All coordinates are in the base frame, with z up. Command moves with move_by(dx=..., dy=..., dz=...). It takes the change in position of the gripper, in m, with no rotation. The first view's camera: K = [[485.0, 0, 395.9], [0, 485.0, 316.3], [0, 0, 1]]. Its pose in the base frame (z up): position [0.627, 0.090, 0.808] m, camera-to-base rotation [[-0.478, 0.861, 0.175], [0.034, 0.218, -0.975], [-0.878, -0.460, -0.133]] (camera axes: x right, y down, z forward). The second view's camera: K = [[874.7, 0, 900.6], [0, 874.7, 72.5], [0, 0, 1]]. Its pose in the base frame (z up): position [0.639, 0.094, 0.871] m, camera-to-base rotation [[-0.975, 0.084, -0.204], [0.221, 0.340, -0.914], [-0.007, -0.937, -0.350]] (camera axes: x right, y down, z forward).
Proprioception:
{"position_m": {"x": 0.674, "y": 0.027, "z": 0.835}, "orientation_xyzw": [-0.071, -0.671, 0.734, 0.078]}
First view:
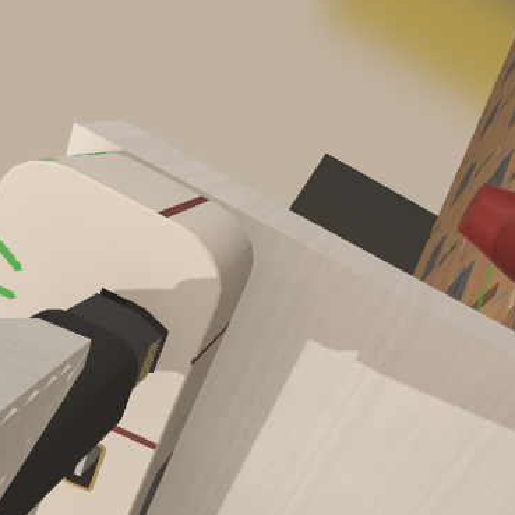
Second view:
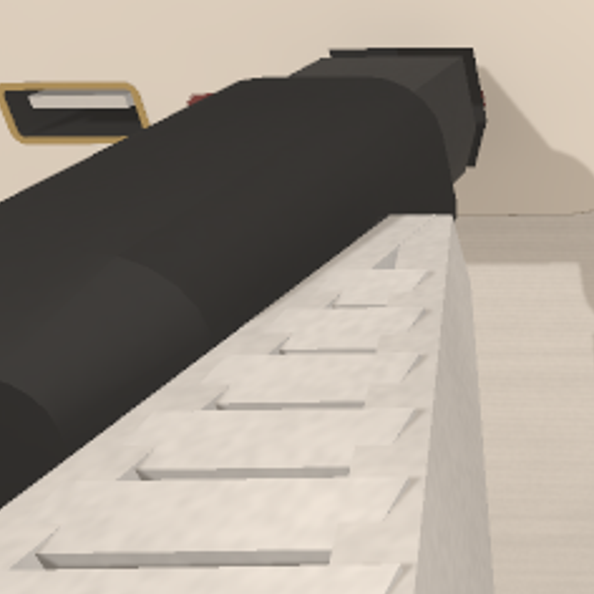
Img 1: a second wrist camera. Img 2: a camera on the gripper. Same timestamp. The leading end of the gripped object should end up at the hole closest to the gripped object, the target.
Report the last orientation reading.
[-0.071, -0.671, 0.734, 0.078]
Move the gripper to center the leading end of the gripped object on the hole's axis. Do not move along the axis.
move_by(dx=0.000, dy=0.000, dz=0.000)
